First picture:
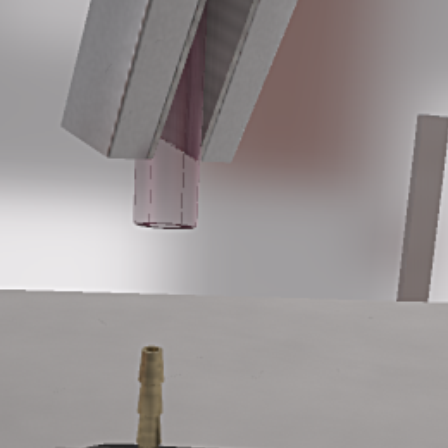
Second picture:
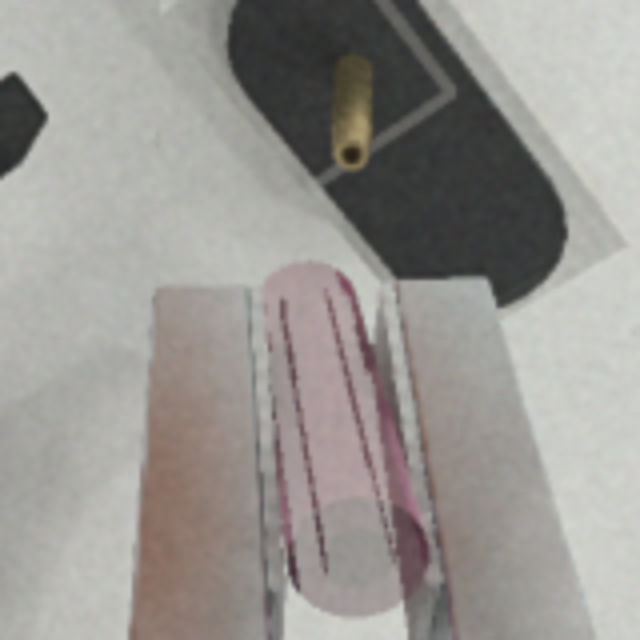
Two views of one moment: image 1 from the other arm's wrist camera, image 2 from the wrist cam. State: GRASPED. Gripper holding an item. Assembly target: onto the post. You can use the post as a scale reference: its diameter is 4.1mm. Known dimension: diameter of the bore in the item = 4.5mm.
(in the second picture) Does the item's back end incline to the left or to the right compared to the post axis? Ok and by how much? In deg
right, 7 deg
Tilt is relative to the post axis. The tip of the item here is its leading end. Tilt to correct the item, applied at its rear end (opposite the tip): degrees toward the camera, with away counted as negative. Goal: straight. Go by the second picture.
-6°
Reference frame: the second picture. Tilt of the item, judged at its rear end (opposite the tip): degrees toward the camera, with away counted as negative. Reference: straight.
6°
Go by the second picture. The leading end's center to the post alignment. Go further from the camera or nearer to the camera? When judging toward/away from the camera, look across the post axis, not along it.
nearer
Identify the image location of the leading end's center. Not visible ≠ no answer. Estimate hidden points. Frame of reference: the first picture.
(165, 225)
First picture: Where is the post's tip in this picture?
(152, 349)
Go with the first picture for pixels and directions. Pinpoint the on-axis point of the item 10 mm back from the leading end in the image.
(168, 153)
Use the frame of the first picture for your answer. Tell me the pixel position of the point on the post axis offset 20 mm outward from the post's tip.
(157, 222)
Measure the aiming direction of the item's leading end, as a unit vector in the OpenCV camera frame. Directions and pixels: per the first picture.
[-0.07, 0.97, 0.23]
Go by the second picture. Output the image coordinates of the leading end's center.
(305, 307)
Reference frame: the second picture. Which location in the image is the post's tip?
(351, 154)
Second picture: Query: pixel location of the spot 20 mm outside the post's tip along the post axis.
(349, 252)
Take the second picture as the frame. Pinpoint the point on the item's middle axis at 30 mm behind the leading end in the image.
(343, 487)
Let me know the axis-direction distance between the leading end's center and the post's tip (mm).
21.2 mm
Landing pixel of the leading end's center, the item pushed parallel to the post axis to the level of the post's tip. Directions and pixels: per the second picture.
(312, 199)
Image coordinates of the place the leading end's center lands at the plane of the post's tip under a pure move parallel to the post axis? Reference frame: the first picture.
(159, 364)
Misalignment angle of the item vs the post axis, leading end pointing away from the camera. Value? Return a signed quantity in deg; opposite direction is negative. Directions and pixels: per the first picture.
-9
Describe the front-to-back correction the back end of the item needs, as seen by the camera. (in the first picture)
Leaning toward the camera
